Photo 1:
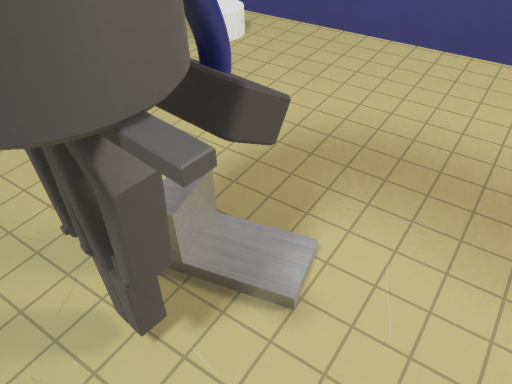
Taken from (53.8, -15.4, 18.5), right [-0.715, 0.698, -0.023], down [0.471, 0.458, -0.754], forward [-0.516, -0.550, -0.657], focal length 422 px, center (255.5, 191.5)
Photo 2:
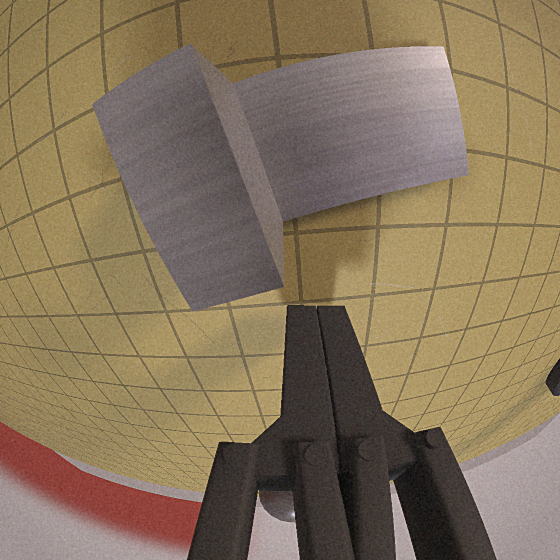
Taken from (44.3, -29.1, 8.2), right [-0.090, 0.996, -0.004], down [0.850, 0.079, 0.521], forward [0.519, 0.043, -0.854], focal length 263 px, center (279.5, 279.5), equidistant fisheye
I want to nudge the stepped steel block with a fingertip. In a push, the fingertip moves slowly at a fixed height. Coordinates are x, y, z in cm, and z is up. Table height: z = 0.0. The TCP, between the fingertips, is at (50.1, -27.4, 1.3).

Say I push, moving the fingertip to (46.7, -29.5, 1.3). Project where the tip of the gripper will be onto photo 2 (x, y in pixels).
(258, 223)

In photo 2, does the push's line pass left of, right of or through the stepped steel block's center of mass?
Left of it

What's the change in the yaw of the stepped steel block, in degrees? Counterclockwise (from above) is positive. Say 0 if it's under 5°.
-15
